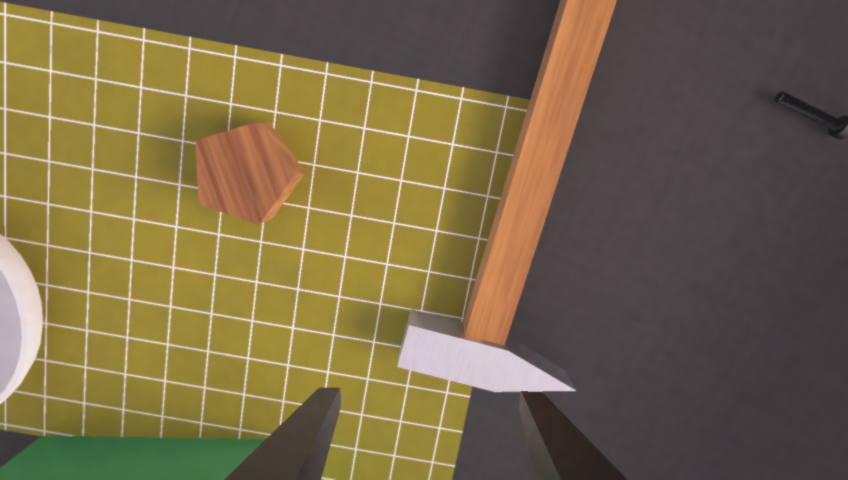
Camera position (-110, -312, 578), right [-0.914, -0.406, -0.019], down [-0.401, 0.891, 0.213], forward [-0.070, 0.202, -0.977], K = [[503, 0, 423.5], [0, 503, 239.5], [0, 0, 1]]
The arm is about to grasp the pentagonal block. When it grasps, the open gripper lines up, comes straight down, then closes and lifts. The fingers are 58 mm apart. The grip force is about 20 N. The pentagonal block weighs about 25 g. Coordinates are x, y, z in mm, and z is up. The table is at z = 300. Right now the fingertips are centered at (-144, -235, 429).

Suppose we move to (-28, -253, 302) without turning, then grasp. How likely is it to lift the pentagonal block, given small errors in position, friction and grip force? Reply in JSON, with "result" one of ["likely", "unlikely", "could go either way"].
{"result": "could go either way"}
